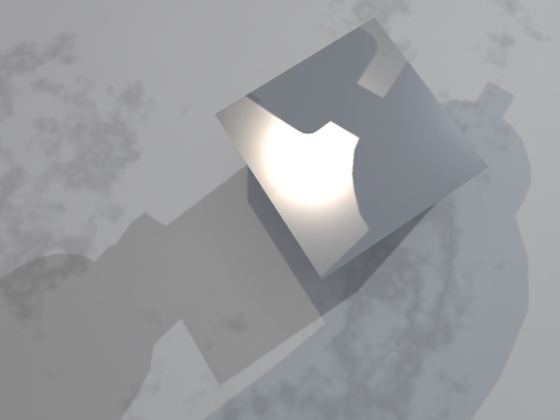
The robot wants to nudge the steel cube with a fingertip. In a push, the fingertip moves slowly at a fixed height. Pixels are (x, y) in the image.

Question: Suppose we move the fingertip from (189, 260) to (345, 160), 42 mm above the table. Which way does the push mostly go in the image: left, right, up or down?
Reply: right

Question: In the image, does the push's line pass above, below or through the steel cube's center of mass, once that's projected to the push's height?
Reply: Through it

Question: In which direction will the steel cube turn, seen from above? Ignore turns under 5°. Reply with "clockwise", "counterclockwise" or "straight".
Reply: straight
